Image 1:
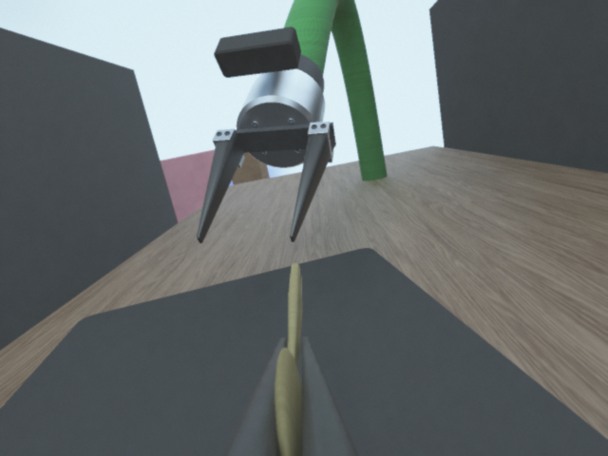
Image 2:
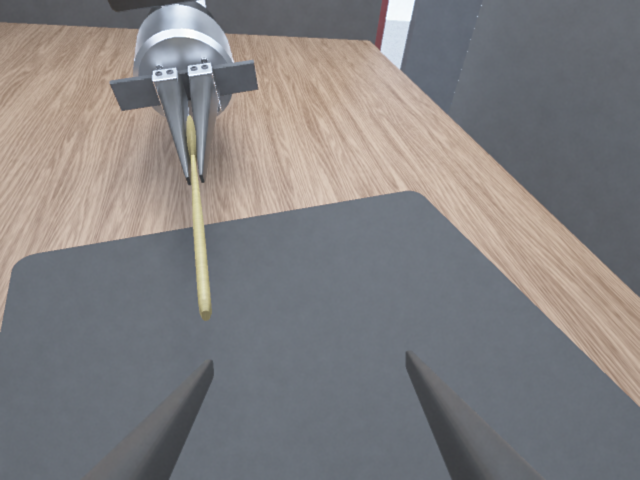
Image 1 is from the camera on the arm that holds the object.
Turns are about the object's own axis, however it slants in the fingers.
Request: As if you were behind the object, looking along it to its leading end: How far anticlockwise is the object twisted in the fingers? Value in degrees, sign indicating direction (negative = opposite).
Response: 9
